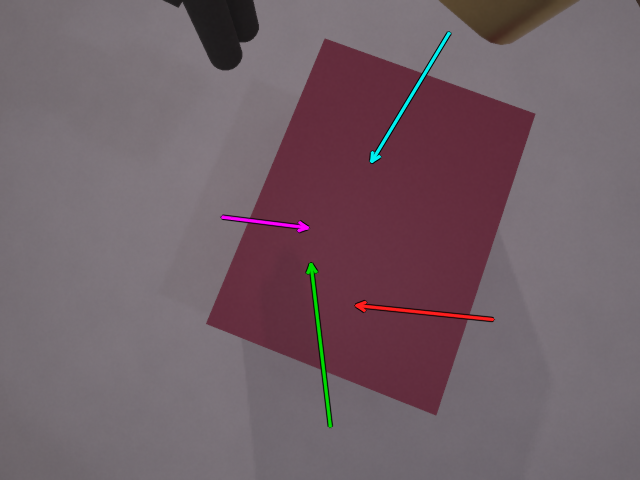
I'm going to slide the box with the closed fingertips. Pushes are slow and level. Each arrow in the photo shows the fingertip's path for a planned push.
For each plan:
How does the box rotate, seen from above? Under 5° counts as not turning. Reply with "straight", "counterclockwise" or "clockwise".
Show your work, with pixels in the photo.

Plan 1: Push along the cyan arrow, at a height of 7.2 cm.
Center of mass: (367, 227)
Path: (449, 33) to (371, 161)
Looking along the push, its line passes 1.6 cm right of the center of mass.
Pushing on the right turns it counterclockwise.
Answer: counterclockwise
